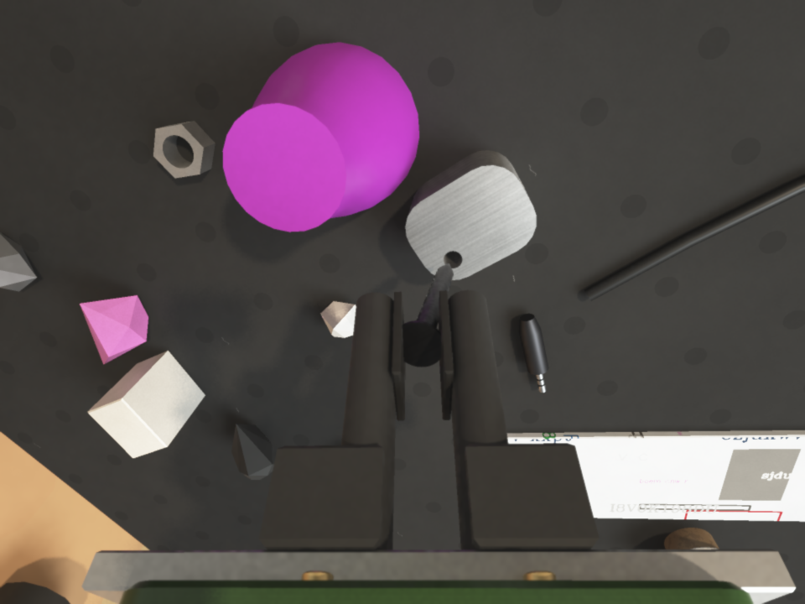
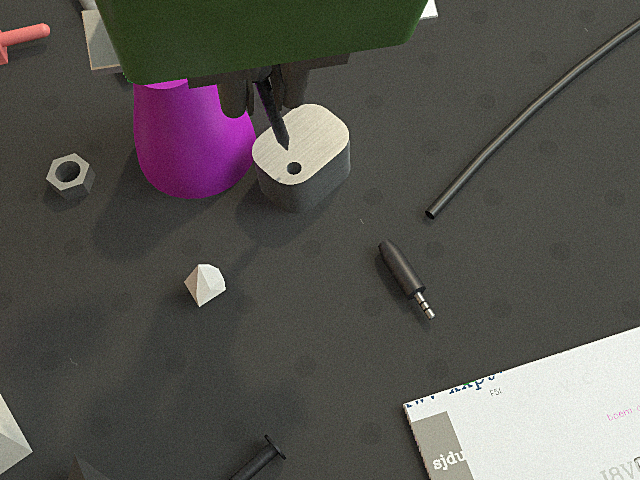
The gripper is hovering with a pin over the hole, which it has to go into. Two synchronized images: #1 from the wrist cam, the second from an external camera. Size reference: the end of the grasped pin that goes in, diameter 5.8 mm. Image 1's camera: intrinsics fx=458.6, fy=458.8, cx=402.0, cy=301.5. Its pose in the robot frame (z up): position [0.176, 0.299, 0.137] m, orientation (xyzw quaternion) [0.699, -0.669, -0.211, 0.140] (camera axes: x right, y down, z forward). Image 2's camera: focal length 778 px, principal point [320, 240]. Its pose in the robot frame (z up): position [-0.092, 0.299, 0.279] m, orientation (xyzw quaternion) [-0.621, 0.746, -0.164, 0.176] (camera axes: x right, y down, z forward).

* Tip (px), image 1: [448, 264]
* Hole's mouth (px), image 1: [452, 259]
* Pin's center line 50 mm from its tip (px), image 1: [422, 334]
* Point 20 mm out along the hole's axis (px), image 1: [452, 283]
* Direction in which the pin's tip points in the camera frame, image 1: [0.22, -0.43, 0.87]
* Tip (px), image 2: [287, 149]
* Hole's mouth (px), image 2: [294, 168]
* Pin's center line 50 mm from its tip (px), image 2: [260, 77]
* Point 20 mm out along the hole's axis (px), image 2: [290, 143]
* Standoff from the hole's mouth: 11.2 mm
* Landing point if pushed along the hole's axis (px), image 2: [289, 163]
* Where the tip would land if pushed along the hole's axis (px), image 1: [449, 252]
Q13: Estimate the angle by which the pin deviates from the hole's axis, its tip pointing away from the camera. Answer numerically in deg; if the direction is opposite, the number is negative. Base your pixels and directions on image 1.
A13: 3
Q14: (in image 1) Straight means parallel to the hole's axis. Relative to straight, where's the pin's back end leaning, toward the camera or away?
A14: It's leaning toward the camera.
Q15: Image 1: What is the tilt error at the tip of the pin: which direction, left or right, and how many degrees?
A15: Right, 7°
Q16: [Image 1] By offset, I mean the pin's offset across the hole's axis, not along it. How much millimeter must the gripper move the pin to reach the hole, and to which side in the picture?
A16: 1.6 mm to the right
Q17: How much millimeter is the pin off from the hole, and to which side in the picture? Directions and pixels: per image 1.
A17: 1.6 mm to the left
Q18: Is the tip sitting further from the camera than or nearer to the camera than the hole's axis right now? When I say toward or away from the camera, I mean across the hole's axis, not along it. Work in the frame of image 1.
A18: Nearer
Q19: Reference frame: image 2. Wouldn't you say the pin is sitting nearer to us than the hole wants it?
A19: No
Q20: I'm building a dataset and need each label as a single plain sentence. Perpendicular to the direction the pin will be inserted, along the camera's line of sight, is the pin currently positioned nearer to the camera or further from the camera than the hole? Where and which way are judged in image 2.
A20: It is positioned further from the camera.
